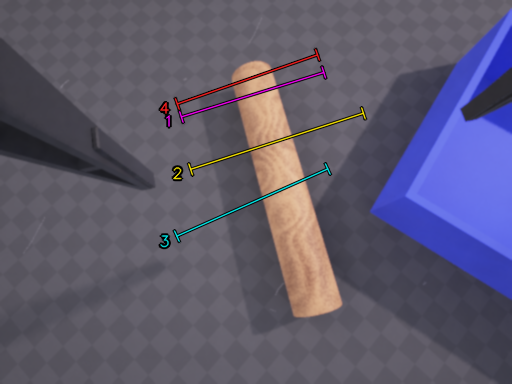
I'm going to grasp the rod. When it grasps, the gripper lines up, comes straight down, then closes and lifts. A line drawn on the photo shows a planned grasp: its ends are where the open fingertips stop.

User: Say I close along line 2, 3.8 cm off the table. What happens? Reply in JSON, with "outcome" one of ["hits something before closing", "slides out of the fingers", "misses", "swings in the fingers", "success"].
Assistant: {"outcome": "misses"}

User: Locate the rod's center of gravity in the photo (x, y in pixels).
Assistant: (281, 181)
